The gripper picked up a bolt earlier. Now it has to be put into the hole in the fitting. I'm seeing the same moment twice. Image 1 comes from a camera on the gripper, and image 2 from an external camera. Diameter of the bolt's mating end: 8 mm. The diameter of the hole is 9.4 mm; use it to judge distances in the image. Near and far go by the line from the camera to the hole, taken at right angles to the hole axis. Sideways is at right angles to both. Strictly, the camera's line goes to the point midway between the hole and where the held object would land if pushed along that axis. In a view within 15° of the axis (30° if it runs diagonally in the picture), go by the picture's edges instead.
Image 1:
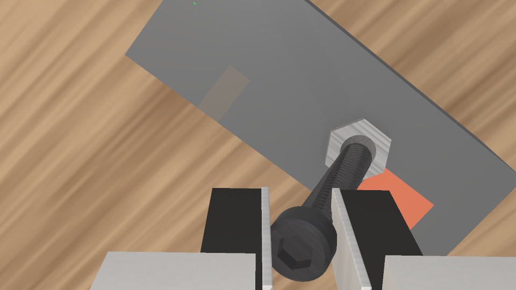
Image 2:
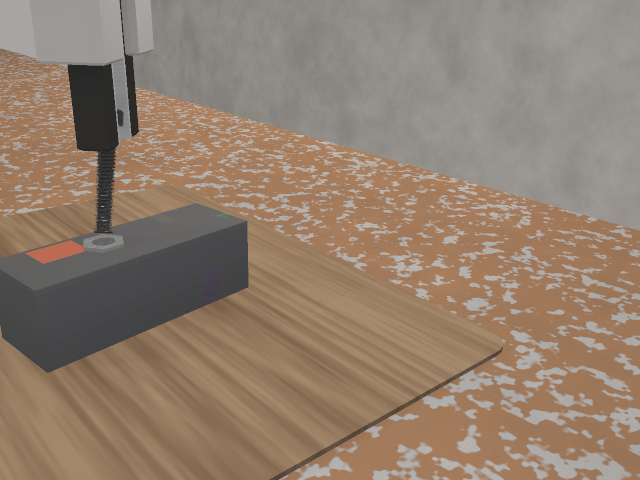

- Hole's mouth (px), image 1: [358, 152]
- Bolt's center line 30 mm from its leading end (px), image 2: [106, 161]
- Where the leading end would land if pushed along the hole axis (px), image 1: [354, 152]
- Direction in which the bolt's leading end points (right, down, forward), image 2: [-0.04, 1.00, 0.01]
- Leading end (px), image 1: [357, 156]
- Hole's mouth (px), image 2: [103, 241]
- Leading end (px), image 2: [103, 233]
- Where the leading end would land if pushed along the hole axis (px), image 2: [104, 240]

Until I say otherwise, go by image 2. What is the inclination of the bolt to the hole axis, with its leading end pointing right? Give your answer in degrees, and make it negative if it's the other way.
-8.1

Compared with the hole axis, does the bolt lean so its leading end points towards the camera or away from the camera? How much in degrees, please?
Towards, 19.5°

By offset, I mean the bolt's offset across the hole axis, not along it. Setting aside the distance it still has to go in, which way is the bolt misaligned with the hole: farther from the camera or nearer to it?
Farther

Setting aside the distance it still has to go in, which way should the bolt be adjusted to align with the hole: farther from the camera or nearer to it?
Nearer
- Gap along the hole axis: 3.4 mm
